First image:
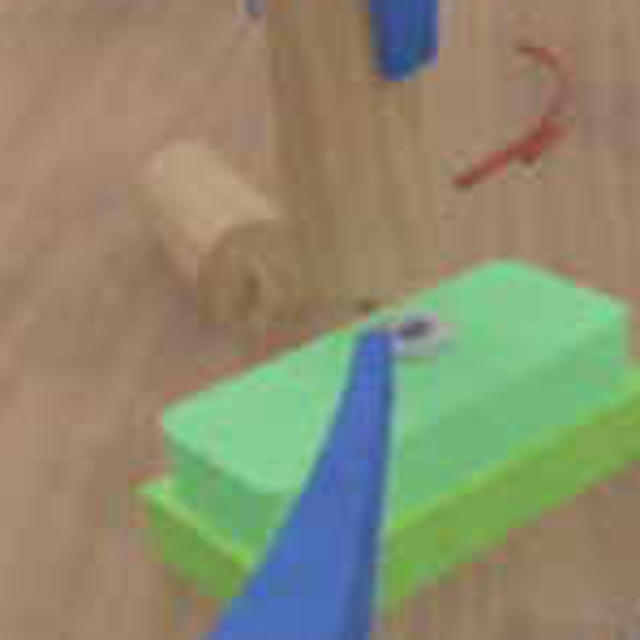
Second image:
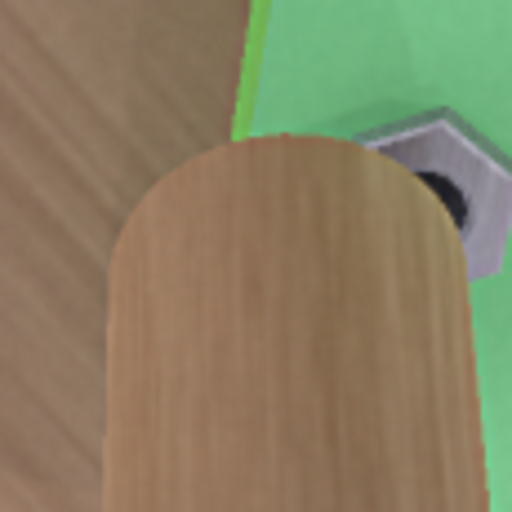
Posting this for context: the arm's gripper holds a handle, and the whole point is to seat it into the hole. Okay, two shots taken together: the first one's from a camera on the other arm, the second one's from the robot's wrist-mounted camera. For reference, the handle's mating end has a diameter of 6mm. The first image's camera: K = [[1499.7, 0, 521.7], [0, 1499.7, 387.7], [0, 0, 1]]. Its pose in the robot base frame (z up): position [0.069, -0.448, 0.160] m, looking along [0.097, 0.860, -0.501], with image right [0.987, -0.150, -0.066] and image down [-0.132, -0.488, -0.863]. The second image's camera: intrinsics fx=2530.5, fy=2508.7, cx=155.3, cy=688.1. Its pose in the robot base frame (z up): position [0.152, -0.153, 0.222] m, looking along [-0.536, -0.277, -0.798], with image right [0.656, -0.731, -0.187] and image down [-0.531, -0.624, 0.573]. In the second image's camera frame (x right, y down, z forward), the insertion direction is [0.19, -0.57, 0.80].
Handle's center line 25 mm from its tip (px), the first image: (356, 193)
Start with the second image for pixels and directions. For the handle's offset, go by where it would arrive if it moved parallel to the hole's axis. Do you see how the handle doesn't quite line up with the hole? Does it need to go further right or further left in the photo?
It needs to go further right.
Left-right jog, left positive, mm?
-11 mm
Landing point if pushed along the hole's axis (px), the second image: (288, 200)
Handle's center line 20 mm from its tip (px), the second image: (290, 350)
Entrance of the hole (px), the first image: (410, 328)
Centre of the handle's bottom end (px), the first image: (367, 304)
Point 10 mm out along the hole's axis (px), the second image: (410, 268)
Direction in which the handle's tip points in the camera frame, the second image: [0.02, -0.68, 0.74]
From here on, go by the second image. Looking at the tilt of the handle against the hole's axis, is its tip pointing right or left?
Left
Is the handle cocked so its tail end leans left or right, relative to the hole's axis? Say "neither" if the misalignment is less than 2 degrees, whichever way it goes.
Right
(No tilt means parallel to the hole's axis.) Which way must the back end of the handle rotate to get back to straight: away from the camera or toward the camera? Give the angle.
Toward the camera, 5°
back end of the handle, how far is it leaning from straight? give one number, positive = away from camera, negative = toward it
+5°
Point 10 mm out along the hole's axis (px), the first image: (404, 280)
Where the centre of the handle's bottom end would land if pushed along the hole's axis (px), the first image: (368, 313)
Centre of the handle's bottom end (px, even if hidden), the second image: (284, 209)
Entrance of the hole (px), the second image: (423, 214)
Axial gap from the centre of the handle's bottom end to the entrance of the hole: 2 mm
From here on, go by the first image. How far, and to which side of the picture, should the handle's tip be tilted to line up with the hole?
2° to the right
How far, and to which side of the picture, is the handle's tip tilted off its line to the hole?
2° to the left
